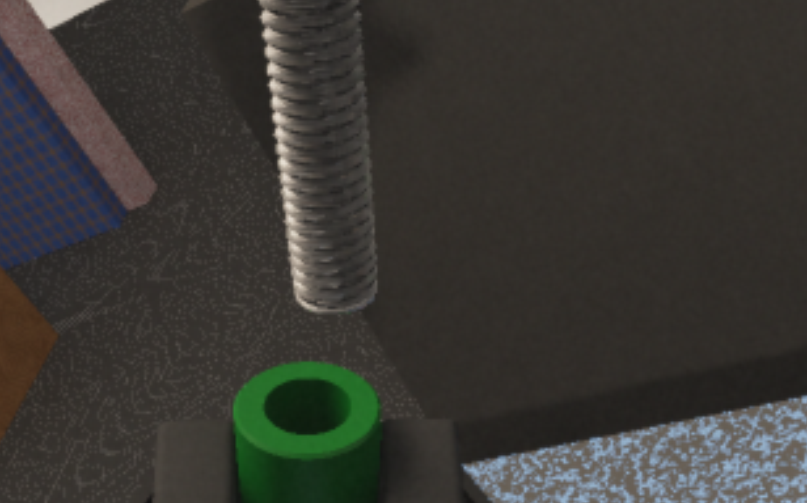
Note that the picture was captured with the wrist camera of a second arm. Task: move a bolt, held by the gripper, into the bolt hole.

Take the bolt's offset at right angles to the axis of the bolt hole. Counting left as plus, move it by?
3 mm
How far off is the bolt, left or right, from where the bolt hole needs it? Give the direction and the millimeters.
3 mm right
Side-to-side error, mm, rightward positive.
3 mm
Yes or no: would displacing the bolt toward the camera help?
No
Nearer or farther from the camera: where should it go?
farther
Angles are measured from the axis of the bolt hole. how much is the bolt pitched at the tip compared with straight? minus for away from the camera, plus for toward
+3°
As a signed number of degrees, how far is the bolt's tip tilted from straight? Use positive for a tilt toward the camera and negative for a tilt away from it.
+3°
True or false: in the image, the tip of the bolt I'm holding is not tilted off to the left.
True
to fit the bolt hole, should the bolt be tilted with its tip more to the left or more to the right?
left
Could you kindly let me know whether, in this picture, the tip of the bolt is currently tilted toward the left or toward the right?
The tip is tilted toward the right.
